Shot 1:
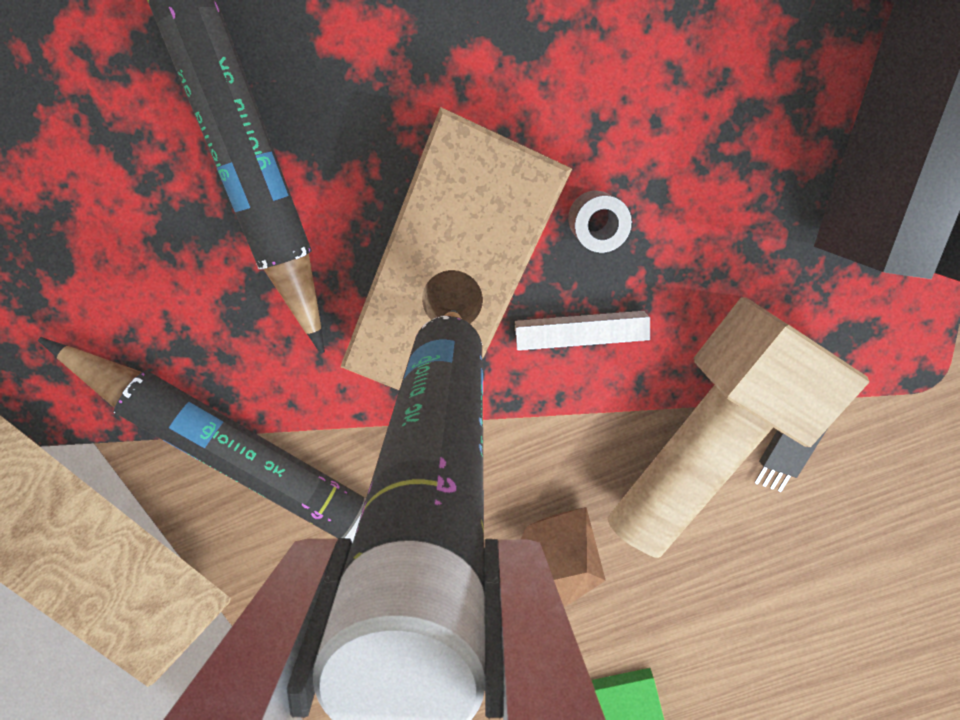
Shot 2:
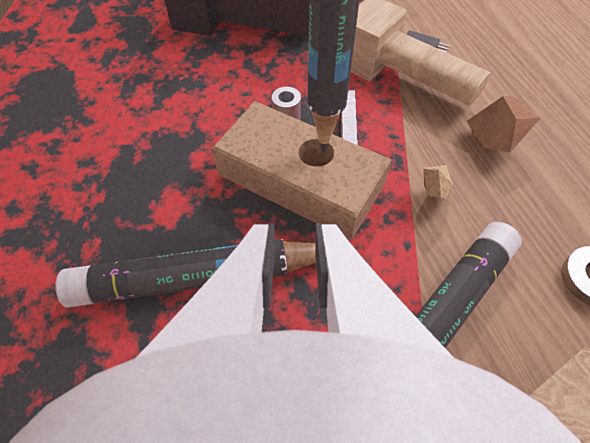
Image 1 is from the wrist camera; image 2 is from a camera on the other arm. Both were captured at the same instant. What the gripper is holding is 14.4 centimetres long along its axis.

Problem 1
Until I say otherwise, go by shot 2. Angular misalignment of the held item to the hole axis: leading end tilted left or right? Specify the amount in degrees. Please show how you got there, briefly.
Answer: Leading end at (323, 151)
50 mm back along its center line: (328, 76)
If it were straight, that would be at (328, 76)
The difference has a component of 0.0 px left
At about 2.25 px/mm, that's 0.0 / 2.25 = 0.0 mm
Its rear end leans asin(0.0 / 50) = 0° that way
=> 0°
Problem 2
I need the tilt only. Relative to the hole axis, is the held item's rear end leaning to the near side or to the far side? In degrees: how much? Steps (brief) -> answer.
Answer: Leading end at (323, 151)
50 mm back along its center line: (328, 76)
If it were straight, that would be at (328, 76)
The difference has a component of 0.0 px to the far side
At about 1.53 px/mm, that's 0.0 / 1.53 = 0.0 mm
Its rear end leans asin(0.0 / 50) = 0° that way
=> 0°
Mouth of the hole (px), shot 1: (452, 300)
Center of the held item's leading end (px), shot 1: (453, 312)
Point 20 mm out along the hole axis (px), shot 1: (449, 318)
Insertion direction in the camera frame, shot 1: [0.00, -0.35, 0.94]
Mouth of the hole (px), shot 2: (316, 152)
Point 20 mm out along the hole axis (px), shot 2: (317, 126)
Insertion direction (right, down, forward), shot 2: [0.01, 0.53, 0.85]
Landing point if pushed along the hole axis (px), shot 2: (323, 152)
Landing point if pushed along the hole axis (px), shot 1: (453, 311)
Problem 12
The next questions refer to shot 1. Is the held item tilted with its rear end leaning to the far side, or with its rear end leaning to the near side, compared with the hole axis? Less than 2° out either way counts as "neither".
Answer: neither
